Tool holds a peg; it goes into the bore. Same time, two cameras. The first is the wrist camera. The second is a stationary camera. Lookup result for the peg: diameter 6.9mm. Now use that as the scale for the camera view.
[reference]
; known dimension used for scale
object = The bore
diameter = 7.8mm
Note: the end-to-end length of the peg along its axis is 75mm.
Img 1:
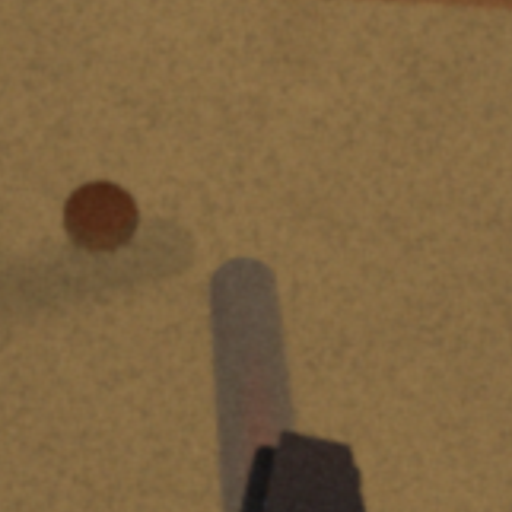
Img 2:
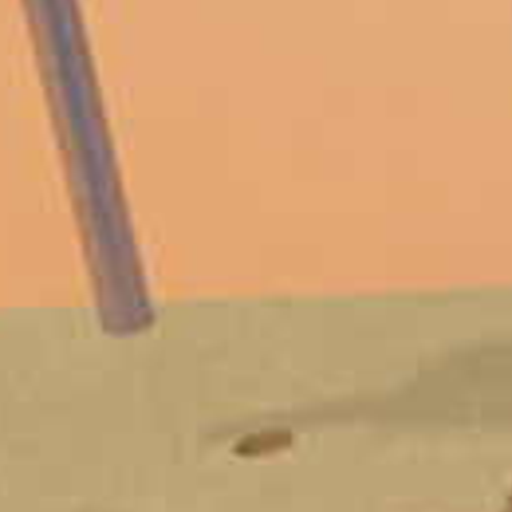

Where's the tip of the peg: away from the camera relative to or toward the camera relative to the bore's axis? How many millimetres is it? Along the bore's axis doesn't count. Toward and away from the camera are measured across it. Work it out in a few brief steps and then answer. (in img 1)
Img 1: leading end at (243, 289), bore at (100, 217)
Img 2: leading end at (128, 325), bore at (263, 442)
Let g be the gap along the axis, d the offset away from img 1's camera, and s the offset to the right in img 1
s ≈ 14.2 mm
In img 1 it looks 6.1 mm out along the axis: 0.36 g + 0.93 d - 0.08 s = 6.1
In img 2 it looks 17.8 mm out along the axis: 0.92 g + 0.38 d + 0.13 s = 17.8
Solving: g = 16.8 mm, d = 1.3 mm
Answer: away, 1.3 mm
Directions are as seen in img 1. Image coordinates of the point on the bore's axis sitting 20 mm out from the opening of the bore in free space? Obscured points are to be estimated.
(96, 291)
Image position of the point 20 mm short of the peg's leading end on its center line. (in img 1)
(251, 374)
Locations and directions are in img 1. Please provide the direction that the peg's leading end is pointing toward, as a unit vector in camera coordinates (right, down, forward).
[-0.10, -0.40, 0.91]
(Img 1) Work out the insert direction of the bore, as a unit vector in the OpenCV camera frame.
[-0.10, -0.40, 0.91]
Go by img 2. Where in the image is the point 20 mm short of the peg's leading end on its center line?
(93, 178)
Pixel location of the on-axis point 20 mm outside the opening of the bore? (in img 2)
(230, 299)
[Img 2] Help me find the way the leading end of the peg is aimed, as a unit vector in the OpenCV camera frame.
[0.10, 0.85, 0.52]
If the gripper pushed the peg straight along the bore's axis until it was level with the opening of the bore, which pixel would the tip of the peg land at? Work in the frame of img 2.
(158, 445)
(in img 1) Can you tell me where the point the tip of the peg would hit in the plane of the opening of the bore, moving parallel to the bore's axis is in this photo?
(237, 226)
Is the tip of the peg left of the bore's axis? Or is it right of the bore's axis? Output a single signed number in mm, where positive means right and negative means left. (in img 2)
-13.1
